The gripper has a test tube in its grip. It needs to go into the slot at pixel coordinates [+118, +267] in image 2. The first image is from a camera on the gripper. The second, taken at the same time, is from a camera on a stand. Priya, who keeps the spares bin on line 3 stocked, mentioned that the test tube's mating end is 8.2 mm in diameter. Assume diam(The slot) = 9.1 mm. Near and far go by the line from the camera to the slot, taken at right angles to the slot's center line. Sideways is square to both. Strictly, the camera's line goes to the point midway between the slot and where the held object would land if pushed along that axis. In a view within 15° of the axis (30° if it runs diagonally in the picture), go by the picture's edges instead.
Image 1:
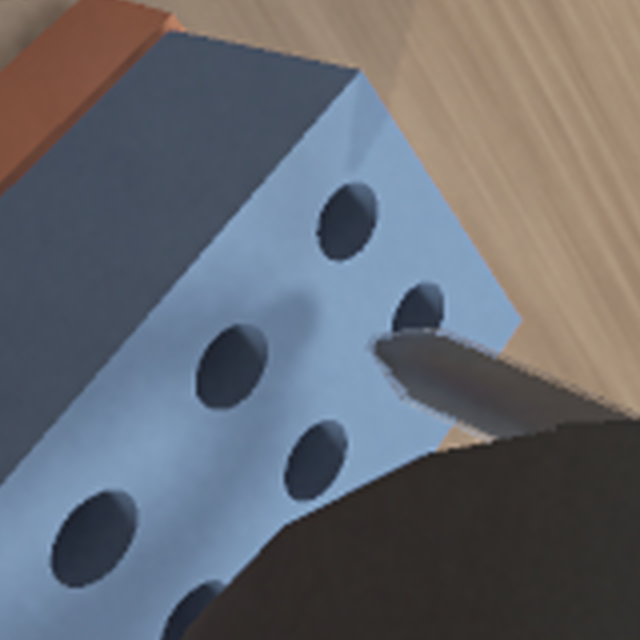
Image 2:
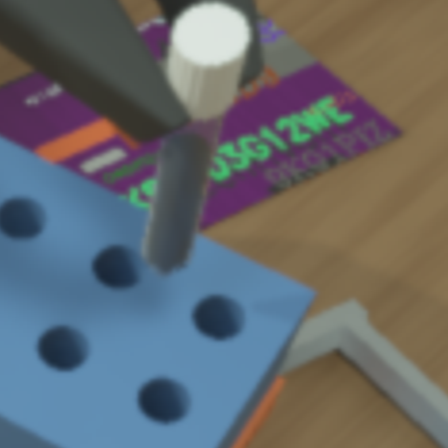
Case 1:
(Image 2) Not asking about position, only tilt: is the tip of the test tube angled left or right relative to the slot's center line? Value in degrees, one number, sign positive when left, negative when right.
-4
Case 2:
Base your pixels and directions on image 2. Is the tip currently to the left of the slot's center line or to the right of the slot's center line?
Right
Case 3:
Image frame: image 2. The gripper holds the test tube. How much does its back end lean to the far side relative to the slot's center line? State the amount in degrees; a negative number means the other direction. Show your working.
Tip at [163, 272]
50 mm back along its center line: [195, 113]
If it were straight, that would be at [223, 99]
The difference has a component of 19.1 px to the near side
At about 5.51 px/mm, that's 19.1 / 5.51 = 3.5 mm
Its back end leans asin(3.5 / 50) = 4° that way, so its tip points to the far side
Final answer: -4
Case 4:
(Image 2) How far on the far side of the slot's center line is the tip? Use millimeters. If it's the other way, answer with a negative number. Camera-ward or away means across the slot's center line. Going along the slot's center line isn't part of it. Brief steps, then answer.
Image 2: tip at [163, 272], slot at [118, 267]
Image 1: tip at [373, 342], slot at [232, 366]
Let g be the gap along the axis, d the offset away from image 2's camera, and s the offset to the right in image 2
s ≈ 7.5 mm
In image 2 it looks 1.0 mm out along the axis: 0.54 g + 0.84 d - 0.01 s = 1.0
In image 1 it looks 12.1 mm out along the axis: 0.71 g - 0.7 d + 0.06 s = 12.1
Solving: g = 10.8 mm, d = -5.7 mm
Final answer: -5.7
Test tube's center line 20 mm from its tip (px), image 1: [518, 407]
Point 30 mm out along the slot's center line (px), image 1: [447, 445]
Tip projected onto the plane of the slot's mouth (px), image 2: [152, 305]
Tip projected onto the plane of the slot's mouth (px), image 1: [302, 319]
